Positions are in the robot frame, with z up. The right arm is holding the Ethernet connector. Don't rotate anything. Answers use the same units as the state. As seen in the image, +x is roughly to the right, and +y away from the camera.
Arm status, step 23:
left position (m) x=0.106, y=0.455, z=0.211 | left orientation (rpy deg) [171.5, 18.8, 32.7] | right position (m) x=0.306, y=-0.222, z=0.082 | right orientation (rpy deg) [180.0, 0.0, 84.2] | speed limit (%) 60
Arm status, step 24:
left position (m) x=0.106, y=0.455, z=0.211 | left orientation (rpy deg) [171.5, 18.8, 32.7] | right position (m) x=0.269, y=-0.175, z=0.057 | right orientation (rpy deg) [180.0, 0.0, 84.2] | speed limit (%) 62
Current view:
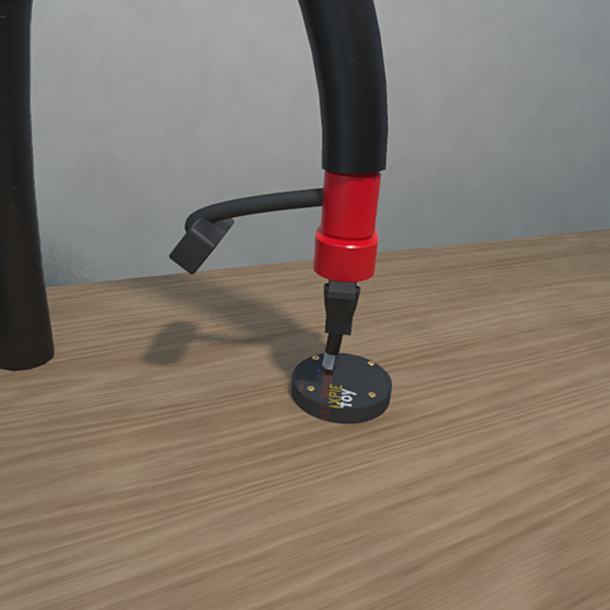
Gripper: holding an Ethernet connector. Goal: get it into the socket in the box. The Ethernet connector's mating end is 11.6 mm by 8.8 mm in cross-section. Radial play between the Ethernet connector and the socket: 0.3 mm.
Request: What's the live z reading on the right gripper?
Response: 0.057
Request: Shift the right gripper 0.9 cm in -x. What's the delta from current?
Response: x=-0.009, y=0.000, z=0.000
